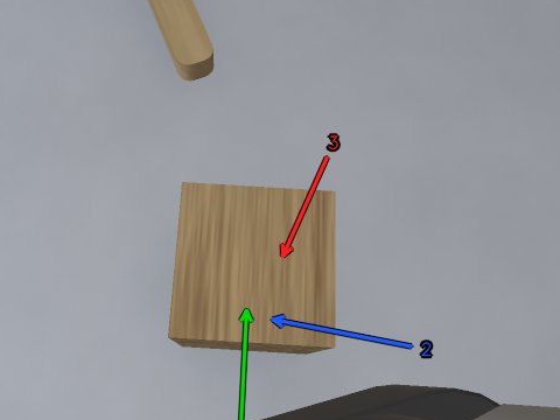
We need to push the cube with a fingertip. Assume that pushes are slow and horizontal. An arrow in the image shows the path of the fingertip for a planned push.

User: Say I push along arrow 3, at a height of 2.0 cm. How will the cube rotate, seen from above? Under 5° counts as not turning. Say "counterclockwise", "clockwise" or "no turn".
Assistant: clockwise
